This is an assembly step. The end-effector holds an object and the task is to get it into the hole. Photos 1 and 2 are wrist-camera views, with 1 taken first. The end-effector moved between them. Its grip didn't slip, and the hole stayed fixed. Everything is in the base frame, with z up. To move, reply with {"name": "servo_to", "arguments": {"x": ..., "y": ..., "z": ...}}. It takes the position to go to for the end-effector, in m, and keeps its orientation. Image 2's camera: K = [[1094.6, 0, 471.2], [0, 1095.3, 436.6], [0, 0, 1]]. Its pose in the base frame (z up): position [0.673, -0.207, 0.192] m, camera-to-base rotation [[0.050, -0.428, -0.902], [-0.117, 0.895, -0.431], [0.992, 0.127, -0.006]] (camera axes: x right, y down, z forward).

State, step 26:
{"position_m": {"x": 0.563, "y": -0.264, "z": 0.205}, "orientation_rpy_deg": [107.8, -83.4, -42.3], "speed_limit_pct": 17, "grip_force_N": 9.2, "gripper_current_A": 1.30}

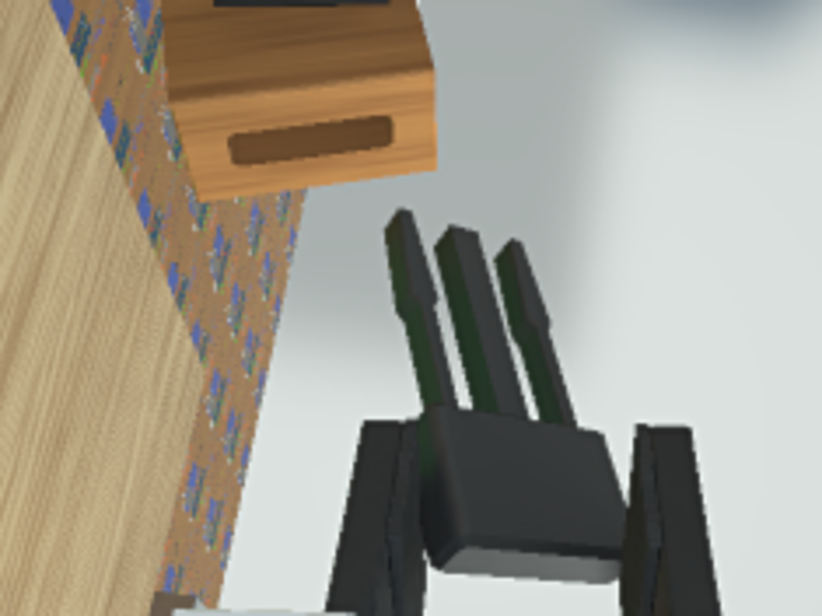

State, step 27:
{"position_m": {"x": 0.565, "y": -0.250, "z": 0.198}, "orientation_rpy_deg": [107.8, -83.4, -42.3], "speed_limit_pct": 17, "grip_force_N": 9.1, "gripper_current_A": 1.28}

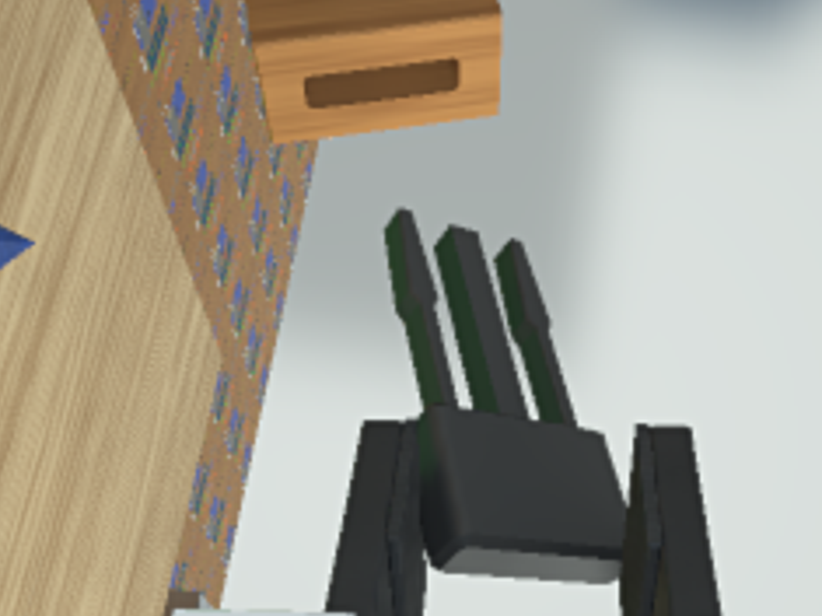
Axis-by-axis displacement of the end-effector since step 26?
{"x": 0.002, "y": 0.014, "z": -0.007}

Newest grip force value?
9.1 N

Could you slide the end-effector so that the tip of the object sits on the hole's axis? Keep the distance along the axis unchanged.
{"name": "servo_to", "arguments": {"x": 0.565, "y": -0.249, "z": 0.194}}

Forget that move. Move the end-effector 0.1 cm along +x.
{"name": "servo_to", "arguments": {"x": 0.566, "y": -0.250, "z": 0.198}}
